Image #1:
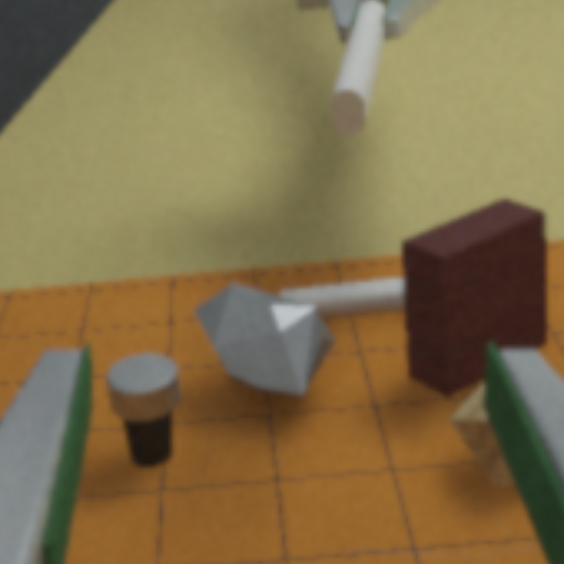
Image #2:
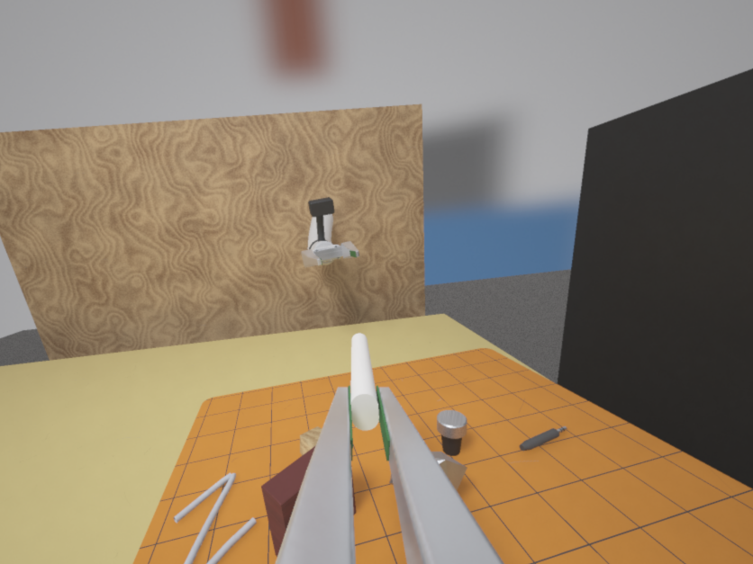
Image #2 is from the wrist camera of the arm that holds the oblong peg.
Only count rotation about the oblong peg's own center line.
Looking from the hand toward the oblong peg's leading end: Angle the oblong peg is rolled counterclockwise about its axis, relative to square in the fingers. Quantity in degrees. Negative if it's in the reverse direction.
5

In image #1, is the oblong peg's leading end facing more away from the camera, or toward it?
toward

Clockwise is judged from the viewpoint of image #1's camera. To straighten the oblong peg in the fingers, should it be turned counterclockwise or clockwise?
counterclockwise

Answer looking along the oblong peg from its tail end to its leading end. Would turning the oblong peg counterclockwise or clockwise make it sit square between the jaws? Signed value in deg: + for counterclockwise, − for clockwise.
-5
